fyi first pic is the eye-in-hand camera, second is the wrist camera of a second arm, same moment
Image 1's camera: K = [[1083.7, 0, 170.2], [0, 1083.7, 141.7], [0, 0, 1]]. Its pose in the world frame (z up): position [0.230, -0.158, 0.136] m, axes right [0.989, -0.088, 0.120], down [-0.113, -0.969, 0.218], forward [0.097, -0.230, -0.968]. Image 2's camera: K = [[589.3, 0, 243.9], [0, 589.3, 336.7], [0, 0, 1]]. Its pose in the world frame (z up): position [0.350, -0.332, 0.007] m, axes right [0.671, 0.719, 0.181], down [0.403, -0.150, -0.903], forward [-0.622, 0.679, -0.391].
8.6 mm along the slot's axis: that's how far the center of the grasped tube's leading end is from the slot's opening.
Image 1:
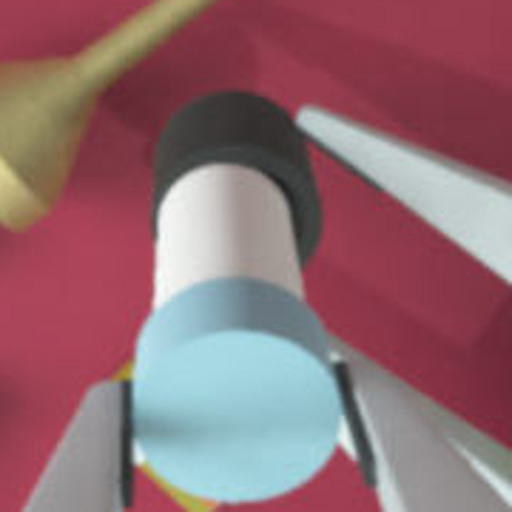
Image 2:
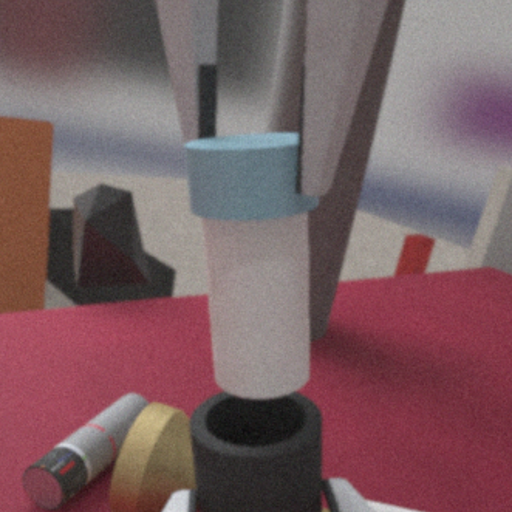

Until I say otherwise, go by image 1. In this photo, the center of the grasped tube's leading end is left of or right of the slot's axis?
left
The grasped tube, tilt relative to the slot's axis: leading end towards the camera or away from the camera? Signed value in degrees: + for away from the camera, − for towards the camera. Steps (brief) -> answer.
If it were straight, the grasped tube would be seen about 28° from end-on
It's seen about 28° from end-on
Its back end leans 28 - 28 = 0°
Answer: 0
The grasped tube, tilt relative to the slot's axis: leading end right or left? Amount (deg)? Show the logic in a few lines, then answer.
Leading end at (224, 220)
50 mm back along its center line: (234, 374)
If it were straight, that would be at (234, 374)
The difference has a component of 0.0 px left
At about 6.55 px/mm, that's 0.0 / 6.55 = 0.0 mm
Its back end leans asin(0.0 / 50) = 0° that way
Answer: 0 deg
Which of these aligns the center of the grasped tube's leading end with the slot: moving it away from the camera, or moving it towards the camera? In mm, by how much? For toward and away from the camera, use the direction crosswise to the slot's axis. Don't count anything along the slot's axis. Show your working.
Image 1: leading end at (224, 220), slot at (237, 224)
Image 2: leading end at (262, 377), slot at (255, 417)
Let g be the gap along the axis, d the offset away from image 1's camera, and s the offset to the right in image 1
s ≈ -2.5 mm
In image 1 it looks -0.9 mm out along the axis: 0.47 g + 0.88 d + 0.01 s = -0.9
In image 2 it looks 10.3 mm out along the axis: 0.85 g - 0.36 d - 0.39 s = 10.3
Solving: g = 8.6 mm, d = -5.6 mm
Answer: away, 5.6 mm
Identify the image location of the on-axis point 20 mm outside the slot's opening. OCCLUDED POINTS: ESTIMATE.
(241, 275)
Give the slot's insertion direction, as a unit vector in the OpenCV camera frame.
[0.01, -0.41, 0.91]
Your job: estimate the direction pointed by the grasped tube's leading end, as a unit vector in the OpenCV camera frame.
[0.01, -0.41, 0.91]
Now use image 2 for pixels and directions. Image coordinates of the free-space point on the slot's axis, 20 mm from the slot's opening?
(251, 349)
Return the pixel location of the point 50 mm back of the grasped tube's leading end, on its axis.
(253, 188)
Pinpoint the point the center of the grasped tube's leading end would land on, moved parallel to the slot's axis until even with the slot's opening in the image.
(263, 405)
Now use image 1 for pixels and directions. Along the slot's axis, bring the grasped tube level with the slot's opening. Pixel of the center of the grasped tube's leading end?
(222, 200)
